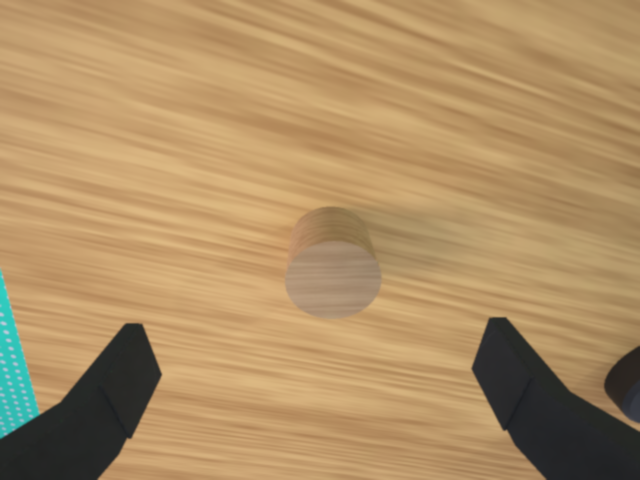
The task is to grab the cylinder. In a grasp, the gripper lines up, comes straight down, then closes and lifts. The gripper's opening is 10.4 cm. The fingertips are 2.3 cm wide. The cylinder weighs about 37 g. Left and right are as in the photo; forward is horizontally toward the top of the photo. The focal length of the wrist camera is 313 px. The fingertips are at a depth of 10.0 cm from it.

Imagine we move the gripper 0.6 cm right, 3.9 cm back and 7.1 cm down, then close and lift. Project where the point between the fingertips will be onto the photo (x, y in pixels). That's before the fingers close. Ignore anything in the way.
(326, 297)

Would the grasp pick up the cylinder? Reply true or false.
false

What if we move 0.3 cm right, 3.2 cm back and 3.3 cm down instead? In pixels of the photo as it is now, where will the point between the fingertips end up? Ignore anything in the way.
(322, 338)

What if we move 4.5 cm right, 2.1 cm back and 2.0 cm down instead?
(425, 343)

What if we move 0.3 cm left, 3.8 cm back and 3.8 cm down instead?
(310, 339)

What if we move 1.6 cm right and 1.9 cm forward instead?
(372, 299)

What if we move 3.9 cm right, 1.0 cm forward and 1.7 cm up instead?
(469, 370)

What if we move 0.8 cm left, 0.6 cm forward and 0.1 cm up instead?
(289, 336)

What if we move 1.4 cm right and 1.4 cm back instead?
(358, 375)
